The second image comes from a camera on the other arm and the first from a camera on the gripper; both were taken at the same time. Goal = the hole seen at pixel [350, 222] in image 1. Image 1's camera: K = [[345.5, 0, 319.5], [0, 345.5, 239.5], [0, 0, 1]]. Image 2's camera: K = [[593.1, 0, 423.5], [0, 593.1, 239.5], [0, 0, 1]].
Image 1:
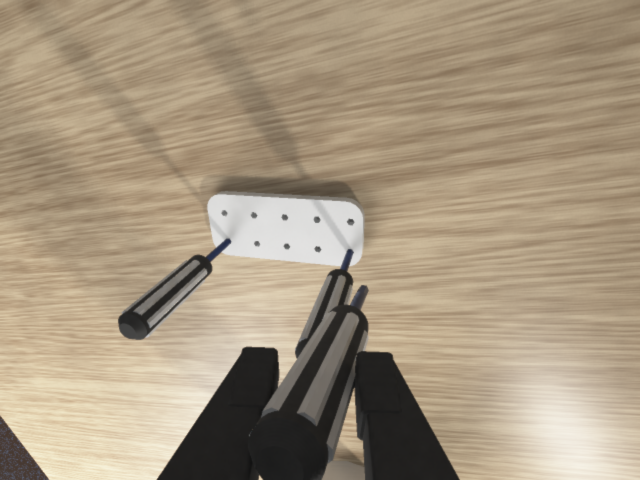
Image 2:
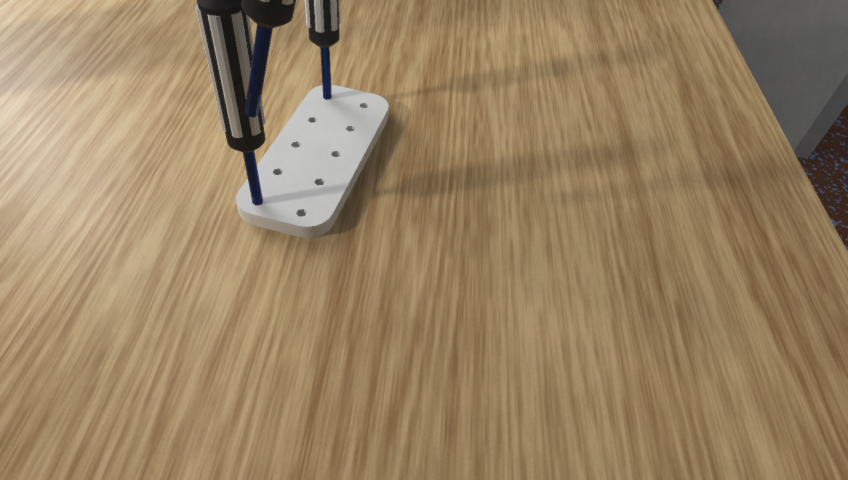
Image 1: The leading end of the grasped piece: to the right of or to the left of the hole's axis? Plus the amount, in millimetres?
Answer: right, 17 mm

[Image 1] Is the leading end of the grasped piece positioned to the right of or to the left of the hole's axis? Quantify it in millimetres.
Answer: right, 17 mm

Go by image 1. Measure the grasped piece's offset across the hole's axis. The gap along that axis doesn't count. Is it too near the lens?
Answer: No

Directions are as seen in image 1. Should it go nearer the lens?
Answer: Yes

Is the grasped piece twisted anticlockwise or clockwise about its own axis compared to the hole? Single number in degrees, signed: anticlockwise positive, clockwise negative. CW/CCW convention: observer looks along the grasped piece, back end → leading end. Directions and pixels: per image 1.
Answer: -3

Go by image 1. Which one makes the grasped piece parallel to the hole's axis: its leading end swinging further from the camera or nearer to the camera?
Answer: nearer

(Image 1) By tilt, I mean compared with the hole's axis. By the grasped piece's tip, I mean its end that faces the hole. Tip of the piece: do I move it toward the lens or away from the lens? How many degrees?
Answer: Toward the lens, 14°

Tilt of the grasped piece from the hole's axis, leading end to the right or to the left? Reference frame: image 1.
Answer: right
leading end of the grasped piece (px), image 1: (363, 289)
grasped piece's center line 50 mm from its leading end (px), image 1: (340, 339)
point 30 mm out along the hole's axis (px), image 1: (341, 243)
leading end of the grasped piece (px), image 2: (251, 113)
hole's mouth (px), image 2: (301, 212)
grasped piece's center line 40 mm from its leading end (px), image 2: (267, 8)
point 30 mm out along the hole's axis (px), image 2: (295, 159)
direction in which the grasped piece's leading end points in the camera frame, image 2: [-0.33, 0.60, 0.73]
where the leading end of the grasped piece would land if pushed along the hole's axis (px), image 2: (271, 234)
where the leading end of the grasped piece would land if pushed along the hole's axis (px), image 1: (376, 234)

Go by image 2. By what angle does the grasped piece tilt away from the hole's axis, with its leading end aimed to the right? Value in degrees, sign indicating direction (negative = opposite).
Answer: -14

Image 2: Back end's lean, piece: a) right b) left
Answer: a
